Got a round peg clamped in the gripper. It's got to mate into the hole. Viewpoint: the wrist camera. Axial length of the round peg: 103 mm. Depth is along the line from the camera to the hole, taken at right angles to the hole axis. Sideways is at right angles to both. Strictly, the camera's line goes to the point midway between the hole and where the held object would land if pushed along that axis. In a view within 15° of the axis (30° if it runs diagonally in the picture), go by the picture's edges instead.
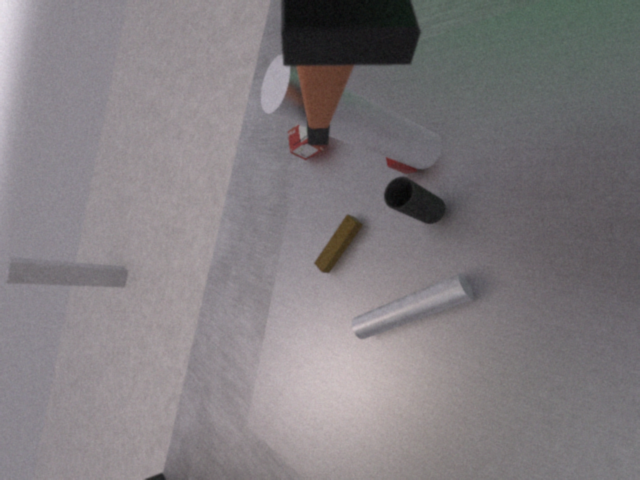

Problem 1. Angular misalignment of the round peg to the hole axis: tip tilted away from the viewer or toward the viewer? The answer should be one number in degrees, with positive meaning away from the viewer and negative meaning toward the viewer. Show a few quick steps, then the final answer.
If it were straight, the round peg would be seen about 33° from end-on
It's seen about 38° from end-on
Its rear end leans 38 - 33 = 5° away from the viewer, so its tip points toward the viewer
So: -5
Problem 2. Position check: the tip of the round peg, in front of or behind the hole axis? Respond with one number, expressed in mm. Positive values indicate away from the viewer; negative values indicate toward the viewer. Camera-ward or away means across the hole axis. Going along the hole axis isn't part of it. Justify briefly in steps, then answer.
Tip at (425, 150), hole at (398, 193)
Gap along the axis ≈ 32.5 mm
Pushed straight in, it lands at (446, 168)
Its miss has a component of 23.8 px toward the viewer
Scale that way ≈ 1.25 px/mm
Offset = 23.8 / 1.25 = 19.0 mm
So: -19.0
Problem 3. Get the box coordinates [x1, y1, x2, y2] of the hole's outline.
[385, 178, 412, 207]
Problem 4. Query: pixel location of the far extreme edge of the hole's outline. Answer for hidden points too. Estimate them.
(388, 185)
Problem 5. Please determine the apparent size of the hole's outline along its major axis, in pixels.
31
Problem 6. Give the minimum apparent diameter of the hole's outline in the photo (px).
25
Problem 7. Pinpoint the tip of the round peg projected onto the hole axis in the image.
(374, 180)
